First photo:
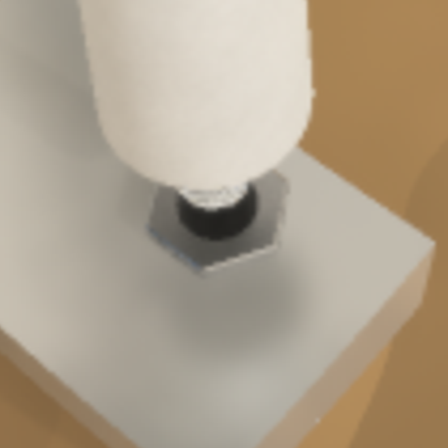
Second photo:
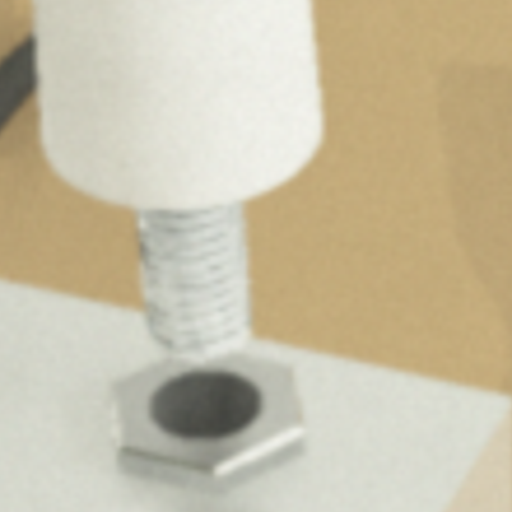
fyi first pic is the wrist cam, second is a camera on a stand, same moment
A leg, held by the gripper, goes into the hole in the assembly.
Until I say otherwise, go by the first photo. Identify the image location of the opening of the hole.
(217, 203)

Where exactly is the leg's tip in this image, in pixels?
(214, 176)

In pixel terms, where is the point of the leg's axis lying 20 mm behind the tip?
(205, 104)

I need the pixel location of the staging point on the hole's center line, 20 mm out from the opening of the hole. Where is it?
(209, 137)

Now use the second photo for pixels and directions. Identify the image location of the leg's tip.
(199, 331)

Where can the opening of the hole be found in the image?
(205, 404)

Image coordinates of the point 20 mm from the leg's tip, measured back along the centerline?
(184, 152)

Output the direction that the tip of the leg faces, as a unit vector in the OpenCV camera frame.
[0.02, 0.71, 0.70]

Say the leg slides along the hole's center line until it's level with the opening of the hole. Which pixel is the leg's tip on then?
(205, 404)

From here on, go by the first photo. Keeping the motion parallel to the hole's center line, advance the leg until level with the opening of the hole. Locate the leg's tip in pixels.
(217, 203)

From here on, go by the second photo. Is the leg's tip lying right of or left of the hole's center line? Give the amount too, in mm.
0.0 mm

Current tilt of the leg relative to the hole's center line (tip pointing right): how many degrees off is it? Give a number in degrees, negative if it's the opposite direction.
0
